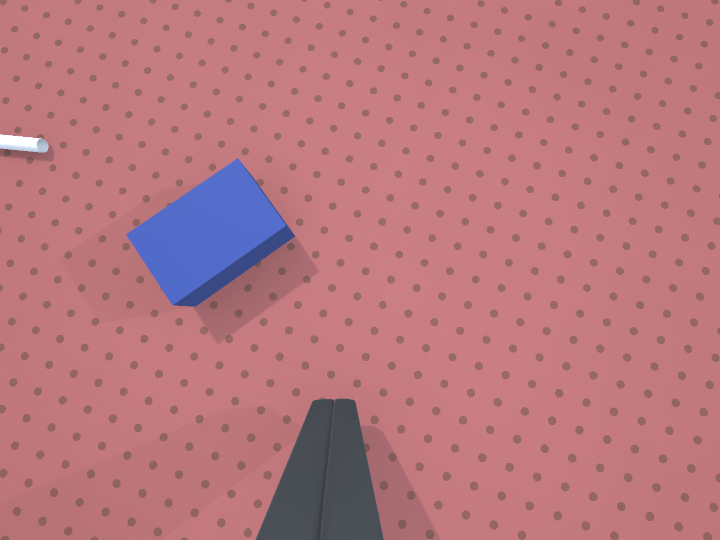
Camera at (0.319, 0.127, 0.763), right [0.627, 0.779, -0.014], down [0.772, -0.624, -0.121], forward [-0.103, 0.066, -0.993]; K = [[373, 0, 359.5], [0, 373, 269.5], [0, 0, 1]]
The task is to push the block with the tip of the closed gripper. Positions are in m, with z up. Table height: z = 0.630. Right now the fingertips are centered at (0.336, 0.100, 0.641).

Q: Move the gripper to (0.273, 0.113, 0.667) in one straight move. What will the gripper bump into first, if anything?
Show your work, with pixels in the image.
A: Path of the gripper's tip: (335, 411) to (216, 212)
Height above the table: 0.011 m to 0.037 m
Nothing is in the way.
Answer: Nothing
